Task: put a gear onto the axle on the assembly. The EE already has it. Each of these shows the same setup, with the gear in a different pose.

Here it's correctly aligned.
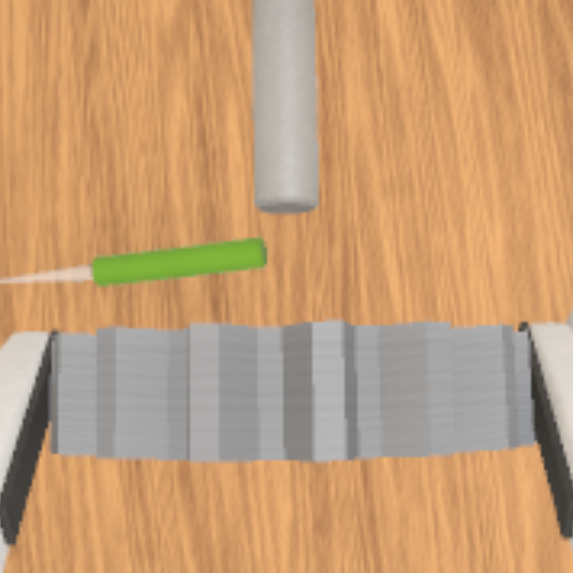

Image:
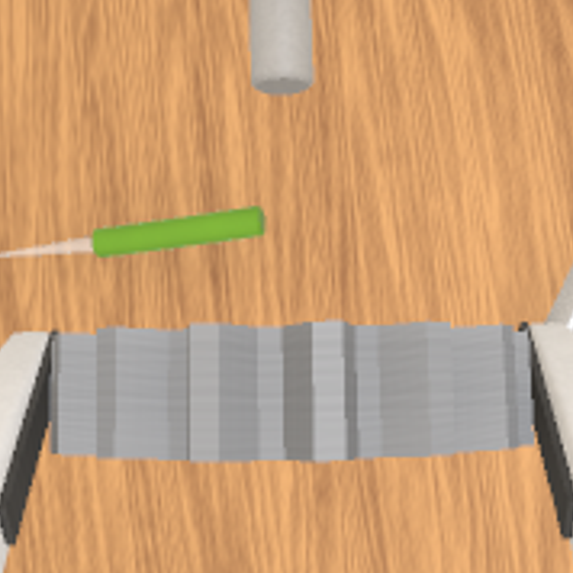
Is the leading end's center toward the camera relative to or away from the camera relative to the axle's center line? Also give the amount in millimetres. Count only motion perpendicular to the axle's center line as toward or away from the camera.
away, 0.1 mm
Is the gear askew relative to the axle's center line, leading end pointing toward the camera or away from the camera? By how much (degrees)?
toward, 1°
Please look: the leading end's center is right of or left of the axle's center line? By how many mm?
0.0 mm

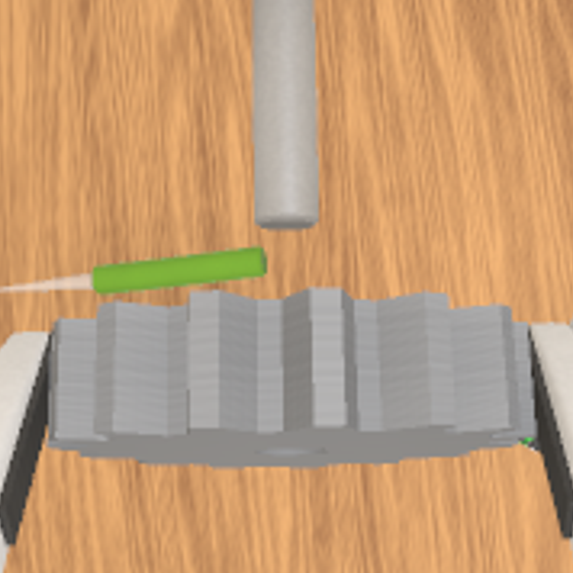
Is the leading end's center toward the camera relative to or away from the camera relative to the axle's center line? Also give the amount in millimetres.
toward, 0.2 mm
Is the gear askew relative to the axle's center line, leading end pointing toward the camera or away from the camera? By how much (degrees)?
away, 6°
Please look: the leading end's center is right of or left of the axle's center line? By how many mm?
0.0 mm

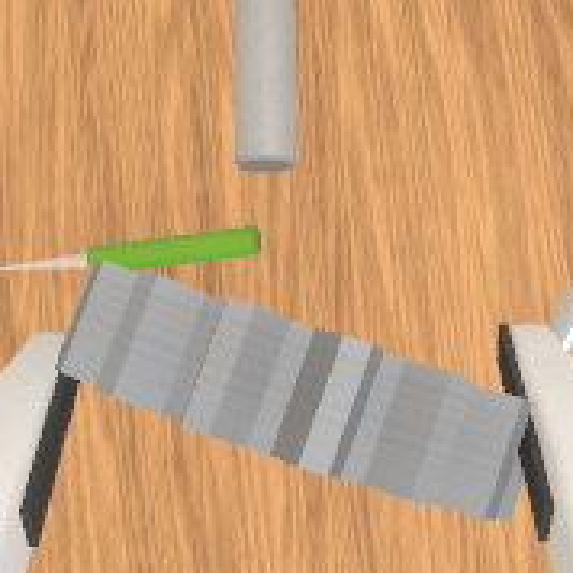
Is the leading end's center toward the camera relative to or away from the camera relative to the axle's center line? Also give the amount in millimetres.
toward, 3.2 mm
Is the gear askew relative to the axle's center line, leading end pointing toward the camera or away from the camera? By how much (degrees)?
toward, 1°
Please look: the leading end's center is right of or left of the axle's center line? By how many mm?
right, 5.1 mm

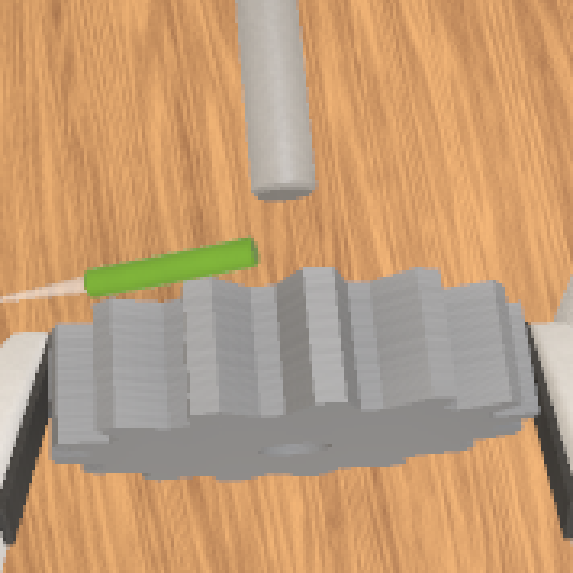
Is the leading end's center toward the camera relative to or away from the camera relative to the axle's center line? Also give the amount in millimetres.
away, 1.2 mm
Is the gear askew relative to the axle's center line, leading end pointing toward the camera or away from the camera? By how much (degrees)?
away, 9°
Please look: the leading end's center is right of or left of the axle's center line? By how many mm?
left, 1.4 mm

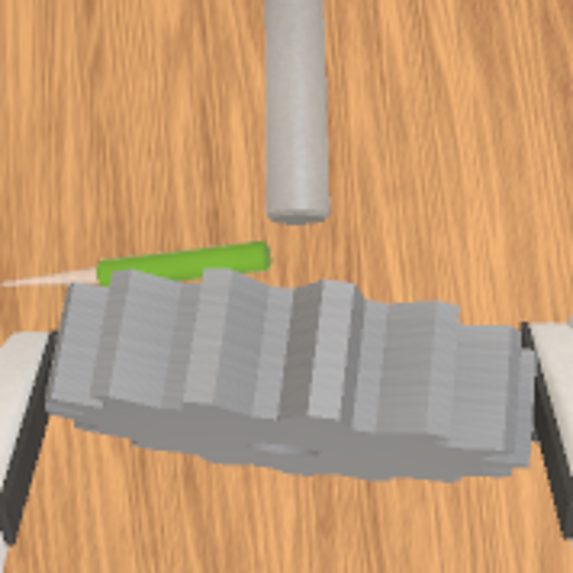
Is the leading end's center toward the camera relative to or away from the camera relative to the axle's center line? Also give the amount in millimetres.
toward, 4.3 mm
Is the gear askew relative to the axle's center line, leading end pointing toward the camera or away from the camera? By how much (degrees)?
away, 8°
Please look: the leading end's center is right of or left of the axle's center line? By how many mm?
left, 0.3 mm

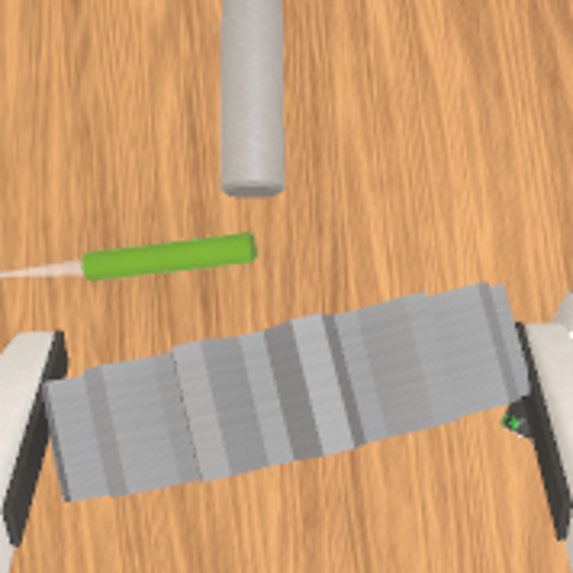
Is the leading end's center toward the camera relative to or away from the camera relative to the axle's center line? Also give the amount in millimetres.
toward, 0.7 mm
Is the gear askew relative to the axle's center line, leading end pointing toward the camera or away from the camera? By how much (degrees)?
0°
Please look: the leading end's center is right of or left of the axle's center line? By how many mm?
right, 2.0 mm

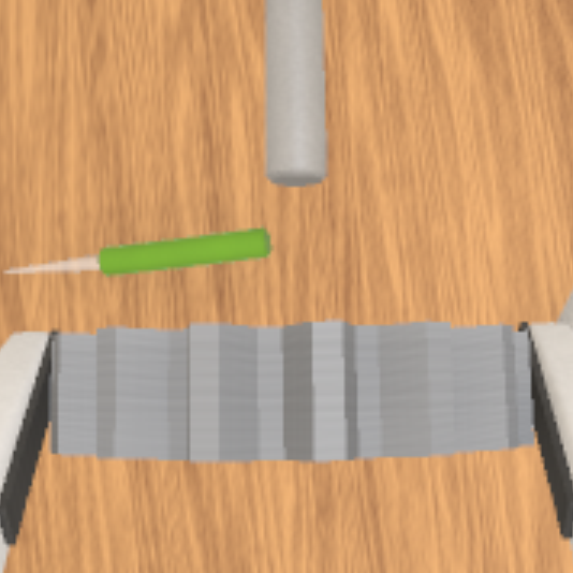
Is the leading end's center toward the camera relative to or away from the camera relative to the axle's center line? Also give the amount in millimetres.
toward, 7.7 mm
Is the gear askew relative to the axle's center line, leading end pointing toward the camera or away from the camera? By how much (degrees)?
0°
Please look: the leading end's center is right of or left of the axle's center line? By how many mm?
left, 1.2 mm
